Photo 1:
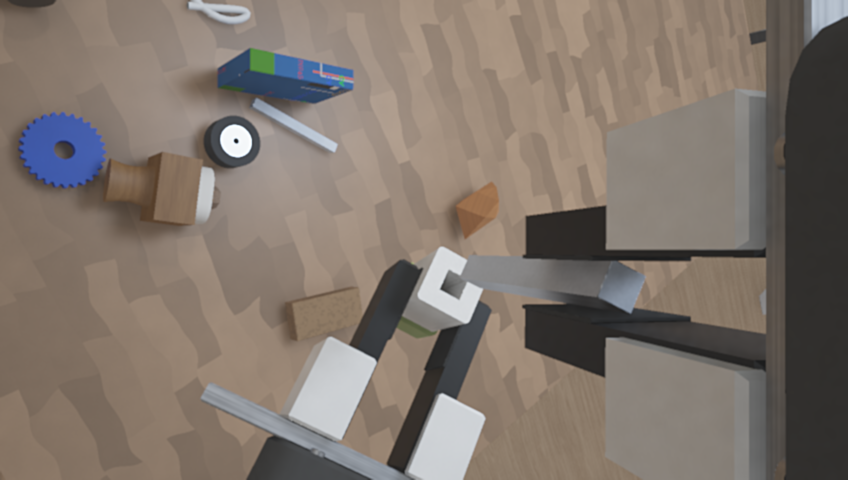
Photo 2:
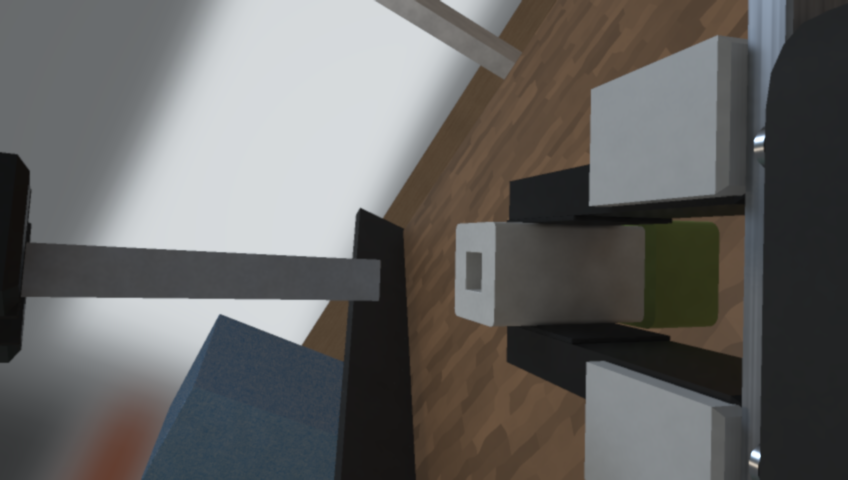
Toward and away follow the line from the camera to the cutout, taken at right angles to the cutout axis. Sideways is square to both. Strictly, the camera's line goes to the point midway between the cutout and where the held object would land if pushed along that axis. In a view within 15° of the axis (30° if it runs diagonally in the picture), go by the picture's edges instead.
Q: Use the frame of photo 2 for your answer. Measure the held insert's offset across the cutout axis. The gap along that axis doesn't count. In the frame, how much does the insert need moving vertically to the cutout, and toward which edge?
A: 1.7 mm, toward the top edge
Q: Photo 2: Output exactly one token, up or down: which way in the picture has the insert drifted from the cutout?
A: down
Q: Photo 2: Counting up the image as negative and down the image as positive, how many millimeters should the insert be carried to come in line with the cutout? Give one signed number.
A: -1.7 mm
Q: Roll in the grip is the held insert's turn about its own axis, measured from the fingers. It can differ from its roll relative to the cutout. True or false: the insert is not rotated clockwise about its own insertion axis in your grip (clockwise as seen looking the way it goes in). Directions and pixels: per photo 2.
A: False
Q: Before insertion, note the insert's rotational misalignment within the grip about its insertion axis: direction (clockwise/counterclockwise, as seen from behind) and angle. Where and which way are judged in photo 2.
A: Clockwise, 25°
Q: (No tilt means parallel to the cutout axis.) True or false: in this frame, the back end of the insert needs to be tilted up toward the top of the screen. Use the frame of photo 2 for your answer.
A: False
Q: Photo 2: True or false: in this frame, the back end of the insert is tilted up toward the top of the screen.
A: True
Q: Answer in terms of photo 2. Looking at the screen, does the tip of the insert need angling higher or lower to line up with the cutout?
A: Higher
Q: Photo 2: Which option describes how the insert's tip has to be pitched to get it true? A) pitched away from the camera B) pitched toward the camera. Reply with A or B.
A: B
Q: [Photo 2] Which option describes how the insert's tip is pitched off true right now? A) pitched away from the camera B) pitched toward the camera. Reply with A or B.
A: A
